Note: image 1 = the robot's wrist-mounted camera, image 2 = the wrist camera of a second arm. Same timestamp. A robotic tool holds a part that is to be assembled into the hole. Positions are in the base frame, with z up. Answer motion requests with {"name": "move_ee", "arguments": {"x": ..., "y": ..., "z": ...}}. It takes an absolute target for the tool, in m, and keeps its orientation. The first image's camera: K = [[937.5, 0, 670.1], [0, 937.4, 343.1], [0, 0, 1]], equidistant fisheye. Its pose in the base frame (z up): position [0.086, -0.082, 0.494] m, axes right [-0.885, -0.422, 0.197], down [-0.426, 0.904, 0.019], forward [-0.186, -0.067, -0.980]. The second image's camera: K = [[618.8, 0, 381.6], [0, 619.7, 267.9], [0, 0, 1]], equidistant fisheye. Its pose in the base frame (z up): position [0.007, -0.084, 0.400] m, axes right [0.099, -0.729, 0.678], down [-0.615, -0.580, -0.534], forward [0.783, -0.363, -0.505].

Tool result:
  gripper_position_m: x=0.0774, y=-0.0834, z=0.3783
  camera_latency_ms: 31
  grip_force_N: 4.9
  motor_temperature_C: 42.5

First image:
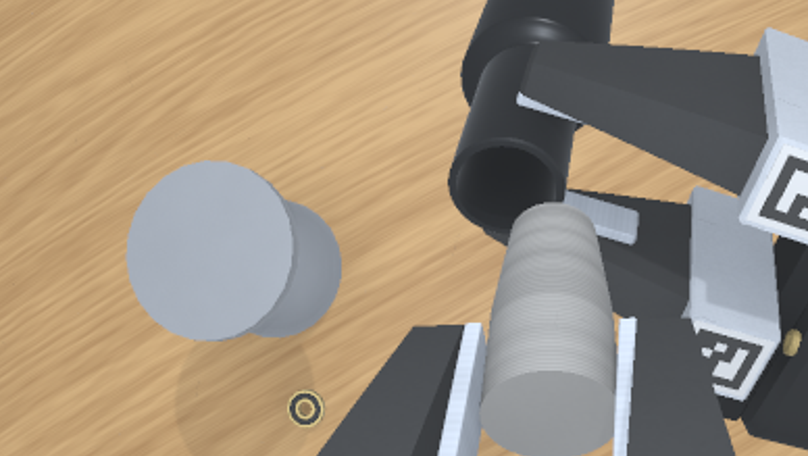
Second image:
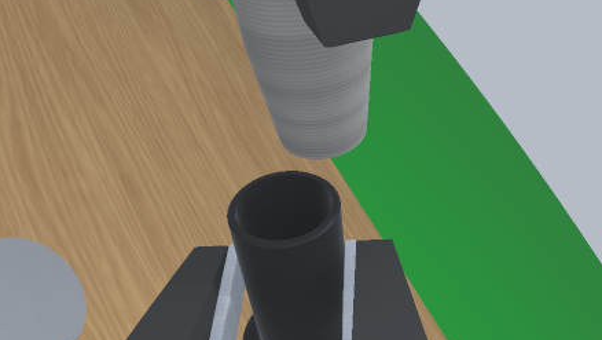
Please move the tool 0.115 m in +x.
{"name": "move_ee", "arguments": {"x": 0.1924, "y": -0.0834, "z": 0.3783}}
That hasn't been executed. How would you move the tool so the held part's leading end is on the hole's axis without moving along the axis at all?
{"name": "move_ee", "arguments": {"x": 0.0839, "y": -0.0756, "z": 0.3725}}
